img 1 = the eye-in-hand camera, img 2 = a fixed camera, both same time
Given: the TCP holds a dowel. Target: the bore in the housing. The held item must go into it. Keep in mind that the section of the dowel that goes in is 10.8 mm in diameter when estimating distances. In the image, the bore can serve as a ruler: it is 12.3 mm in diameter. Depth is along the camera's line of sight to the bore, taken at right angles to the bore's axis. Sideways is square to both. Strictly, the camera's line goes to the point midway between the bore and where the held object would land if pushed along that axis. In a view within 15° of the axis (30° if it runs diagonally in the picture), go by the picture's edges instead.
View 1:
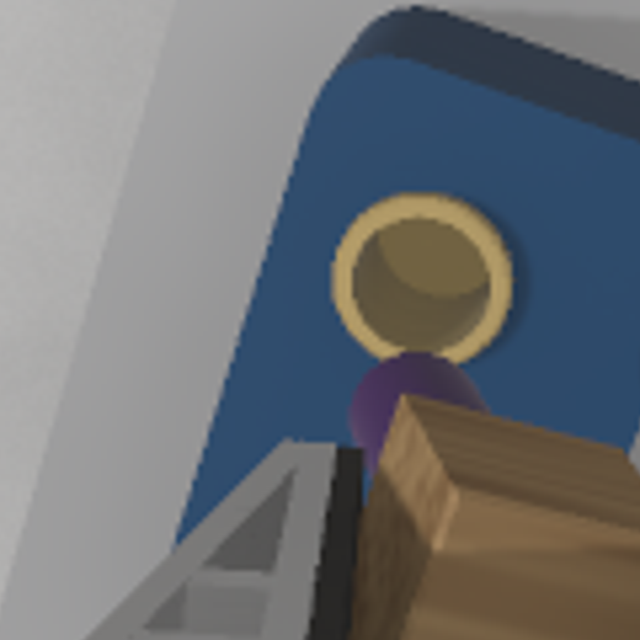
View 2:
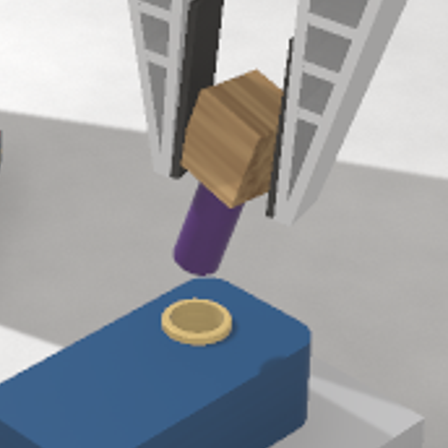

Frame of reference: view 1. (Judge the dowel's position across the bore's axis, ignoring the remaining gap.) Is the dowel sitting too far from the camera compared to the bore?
Yes
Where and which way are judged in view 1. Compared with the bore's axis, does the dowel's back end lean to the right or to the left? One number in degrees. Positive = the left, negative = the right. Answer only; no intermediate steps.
-16
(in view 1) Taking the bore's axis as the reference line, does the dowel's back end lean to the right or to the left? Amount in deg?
right, 16°
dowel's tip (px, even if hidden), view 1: x=412, y=409
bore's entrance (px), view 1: x=420, y=285
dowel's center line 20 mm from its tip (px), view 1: x=458, y=495
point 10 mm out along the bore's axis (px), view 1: x=406, y=319
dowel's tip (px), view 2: x=194, y=262
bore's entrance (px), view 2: x=196, y=317
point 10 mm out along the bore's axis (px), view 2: x=197, y=280
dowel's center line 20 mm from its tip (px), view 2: x=220, y=195
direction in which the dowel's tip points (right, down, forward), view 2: [-0.24, 0.76, 0.61]
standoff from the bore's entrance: 18.2 mm
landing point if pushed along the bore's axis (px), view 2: x=192, y=330
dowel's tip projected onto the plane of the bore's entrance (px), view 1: x=437, y=342
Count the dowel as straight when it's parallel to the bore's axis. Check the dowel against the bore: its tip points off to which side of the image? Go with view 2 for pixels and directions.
Left
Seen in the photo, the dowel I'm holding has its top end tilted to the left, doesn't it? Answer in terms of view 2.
No
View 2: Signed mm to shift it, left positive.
-0.9 mm
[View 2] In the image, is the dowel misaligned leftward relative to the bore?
Yes
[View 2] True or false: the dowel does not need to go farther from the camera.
False
